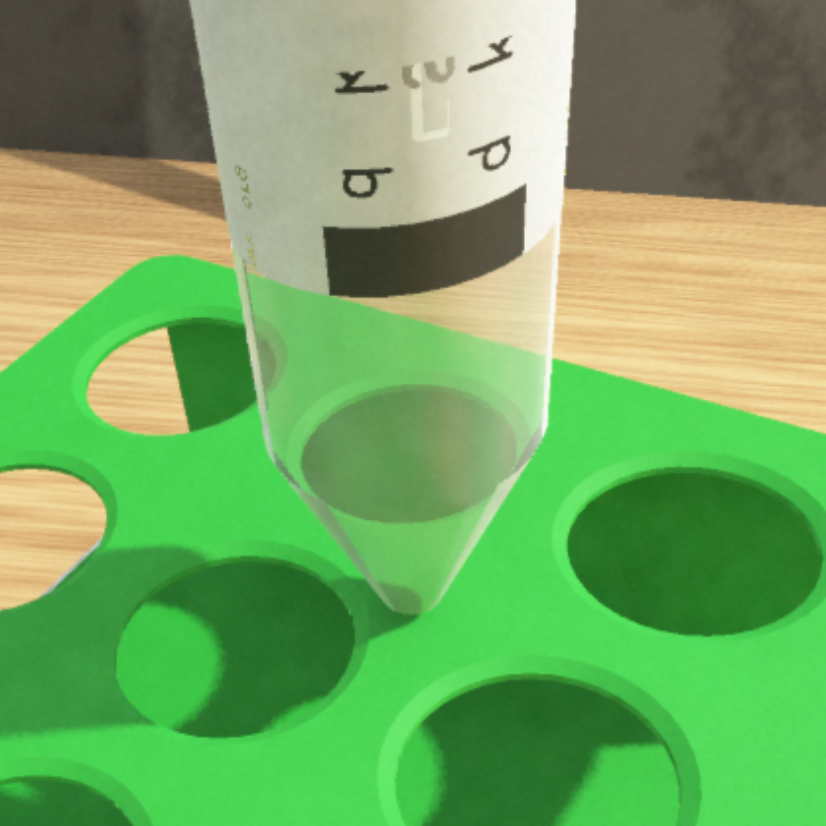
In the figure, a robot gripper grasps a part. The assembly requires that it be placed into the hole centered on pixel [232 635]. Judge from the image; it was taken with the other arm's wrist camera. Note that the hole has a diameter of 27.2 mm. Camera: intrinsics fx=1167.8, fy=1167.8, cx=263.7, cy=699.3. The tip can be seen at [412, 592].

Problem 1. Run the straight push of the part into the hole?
No. Shift the part 20 mm to the left and 1 mm nearer to the camera. Then push it straight in.
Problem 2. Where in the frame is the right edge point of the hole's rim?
[353, 619]
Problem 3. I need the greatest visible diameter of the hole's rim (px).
244
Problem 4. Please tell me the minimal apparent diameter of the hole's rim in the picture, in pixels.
178
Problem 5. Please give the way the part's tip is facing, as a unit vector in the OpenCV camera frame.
[0.13, 0.62, 0.77]
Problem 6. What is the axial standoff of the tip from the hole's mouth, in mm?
2
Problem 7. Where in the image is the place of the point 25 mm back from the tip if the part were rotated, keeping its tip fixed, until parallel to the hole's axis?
[404, 404]
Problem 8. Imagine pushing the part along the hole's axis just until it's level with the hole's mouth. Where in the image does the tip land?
[412, 604]
